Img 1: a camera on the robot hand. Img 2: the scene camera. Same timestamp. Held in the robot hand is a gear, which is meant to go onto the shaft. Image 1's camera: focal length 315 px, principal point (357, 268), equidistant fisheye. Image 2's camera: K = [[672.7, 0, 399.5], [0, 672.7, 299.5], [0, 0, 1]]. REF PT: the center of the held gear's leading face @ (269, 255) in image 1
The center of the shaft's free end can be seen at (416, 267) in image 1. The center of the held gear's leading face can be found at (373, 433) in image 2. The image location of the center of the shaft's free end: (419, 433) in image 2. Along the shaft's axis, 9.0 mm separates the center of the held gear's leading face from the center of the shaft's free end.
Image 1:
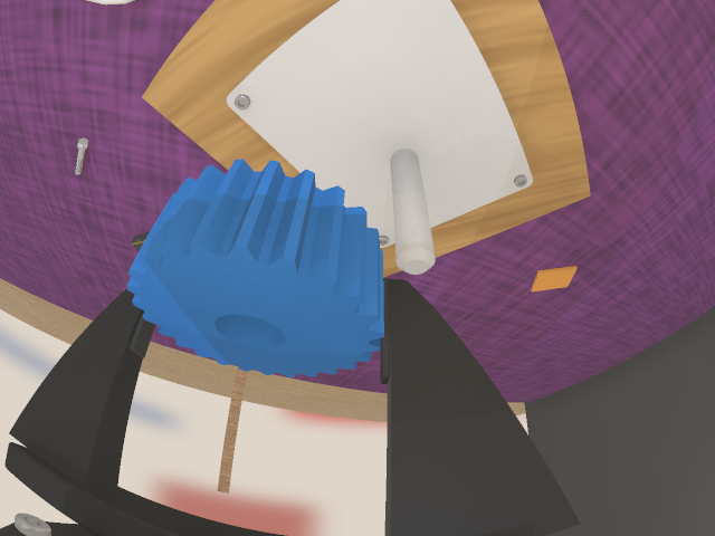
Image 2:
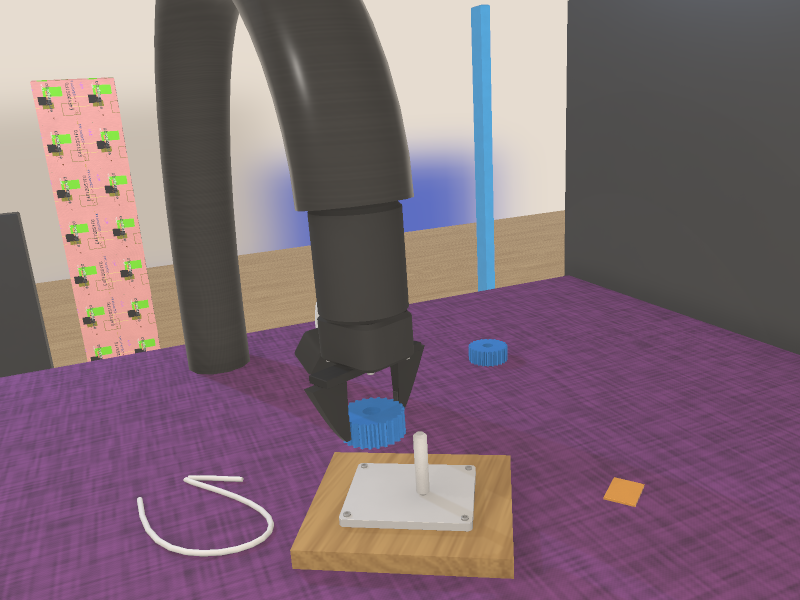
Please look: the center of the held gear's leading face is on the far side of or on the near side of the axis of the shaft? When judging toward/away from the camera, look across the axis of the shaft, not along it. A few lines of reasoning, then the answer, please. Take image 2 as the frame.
Image 2: leading end at (373, 433), shaft at (419, 433)
Image 1: leading end at (269, 255), shaft at (416, 267)
Let g be the gap along the axis, d the offset away from image 2's camera, and s the offset to the right in image 2
s ≈ -33.5 mm
In image 2 it looks 1.5 mm out along the axis: 0.88 g + 0.47 d + 0.02 s = 1.5
In image 1 it looks -29.3 mm across the axis (right is positive): 0.82 d + 0.57 s = -29.3
Solving: g = 9.1 mm, d = -12.4 mm
Answer: Near side

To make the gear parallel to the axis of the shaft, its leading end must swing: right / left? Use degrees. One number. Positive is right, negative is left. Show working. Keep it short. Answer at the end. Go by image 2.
Leading end at (373, 433)
10 mm back along its center line: (372, 420)
If it were straight, that would be at (372, 420)
The difference has a component of 0.1 px left
At about 1.41 px/mm, that's 0.1 / 1.41 = 0.1 mm
Its rear end leans asin(0.1 / 10) = 1° that way, so its leading end points right
Answer: -1

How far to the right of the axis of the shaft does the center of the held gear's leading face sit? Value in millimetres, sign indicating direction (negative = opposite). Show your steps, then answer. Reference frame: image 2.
Leading end at (373, 433), shaft at (419, 433)
Gap along the axis ≈ 9.0 mm
Pushed straight on, it lands at (374, 444)
Its miss has a component of 46.0 px left
Scale that way ≈ 1.37 px/mm
Offset = 46.0 / 1.37 = 33.6 mm
Answer: -33.6
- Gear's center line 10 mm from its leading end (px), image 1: (258, 295)
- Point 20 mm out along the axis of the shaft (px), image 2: (418, 408)
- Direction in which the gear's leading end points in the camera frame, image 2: [0.07, 0.96, 0.27]
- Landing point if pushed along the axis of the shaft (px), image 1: (277, 224)

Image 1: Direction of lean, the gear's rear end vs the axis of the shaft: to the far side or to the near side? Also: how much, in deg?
1° to the near side

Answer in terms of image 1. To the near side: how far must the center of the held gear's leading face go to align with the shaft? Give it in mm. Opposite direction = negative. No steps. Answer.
-12.0

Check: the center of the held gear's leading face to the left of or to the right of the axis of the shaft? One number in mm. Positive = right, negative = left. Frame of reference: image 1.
-33.6

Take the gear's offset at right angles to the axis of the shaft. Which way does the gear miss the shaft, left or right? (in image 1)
left
